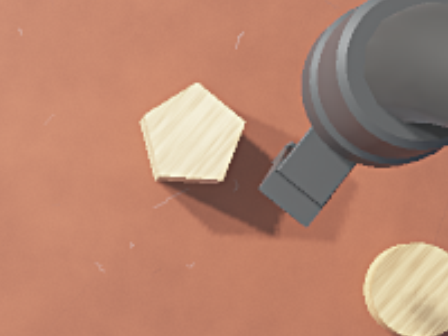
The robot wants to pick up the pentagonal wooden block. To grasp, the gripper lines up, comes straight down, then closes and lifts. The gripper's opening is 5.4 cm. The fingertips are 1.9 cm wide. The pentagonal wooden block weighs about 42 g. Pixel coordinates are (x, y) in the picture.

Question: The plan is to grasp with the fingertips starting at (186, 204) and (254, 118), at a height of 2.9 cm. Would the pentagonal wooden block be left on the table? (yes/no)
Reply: no
